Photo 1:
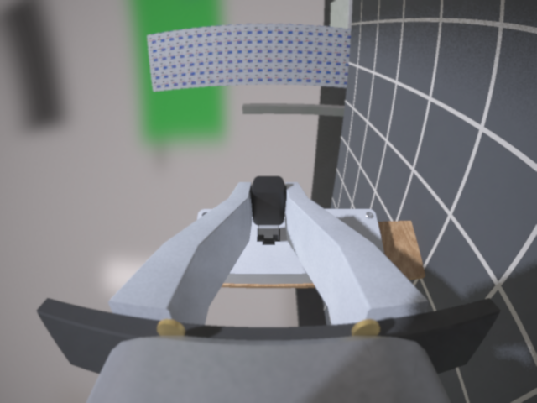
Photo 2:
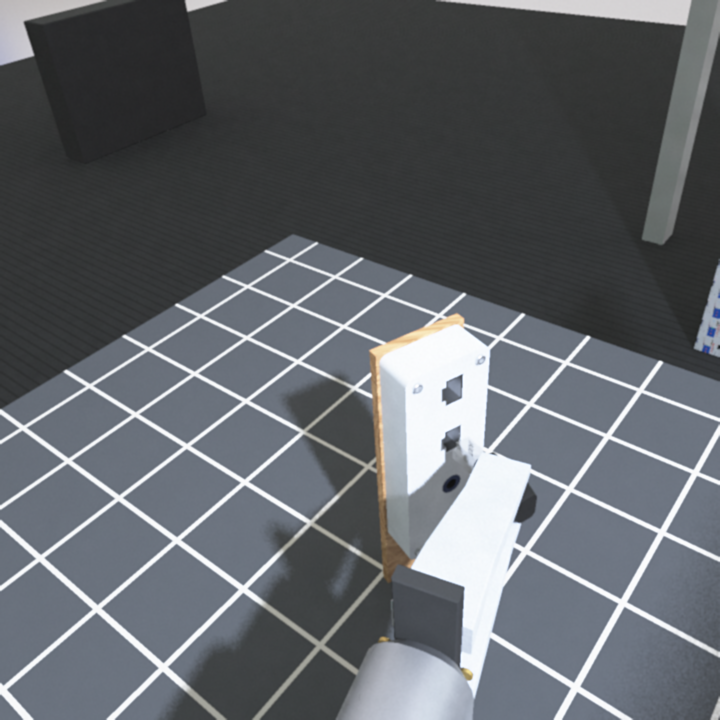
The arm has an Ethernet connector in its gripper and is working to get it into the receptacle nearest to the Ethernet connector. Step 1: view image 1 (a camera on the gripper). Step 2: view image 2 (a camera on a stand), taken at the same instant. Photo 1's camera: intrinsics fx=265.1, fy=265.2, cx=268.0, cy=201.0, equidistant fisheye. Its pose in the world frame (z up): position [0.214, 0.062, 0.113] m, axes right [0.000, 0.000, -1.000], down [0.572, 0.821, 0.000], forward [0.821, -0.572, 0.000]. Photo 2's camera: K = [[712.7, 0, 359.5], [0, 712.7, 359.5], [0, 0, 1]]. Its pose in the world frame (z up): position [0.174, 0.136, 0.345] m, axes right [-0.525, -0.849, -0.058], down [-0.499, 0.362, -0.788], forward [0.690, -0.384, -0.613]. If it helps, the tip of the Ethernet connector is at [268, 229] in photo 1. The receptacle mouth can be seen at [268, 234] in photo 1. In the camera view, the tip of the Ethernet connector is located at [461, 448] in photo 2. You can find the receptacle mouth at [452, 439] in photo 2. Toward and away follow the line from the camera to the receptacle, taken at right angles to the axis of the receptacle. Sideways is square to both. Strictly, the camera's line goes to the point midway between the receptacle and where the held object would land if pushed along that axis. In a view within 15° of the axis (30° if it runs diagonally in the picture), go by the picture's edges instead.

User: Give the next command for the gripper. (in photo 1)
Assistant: It's lined up and straight, so push it straight in.
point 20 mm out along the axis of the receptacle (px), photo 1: [268, 218]
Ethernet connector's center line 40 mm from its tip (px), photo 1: [268, 188]
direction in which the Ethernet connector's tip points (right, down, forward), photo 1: [0.00, 0.57, 0.82]
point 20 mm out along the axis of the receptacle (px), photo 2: [480, 465]
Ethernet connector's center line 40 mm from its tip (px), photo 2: [522, 504]
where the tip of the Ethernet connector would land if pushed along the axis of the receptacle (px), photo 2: [452, 439]
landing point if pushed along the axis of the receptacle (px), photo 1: [268, 235]
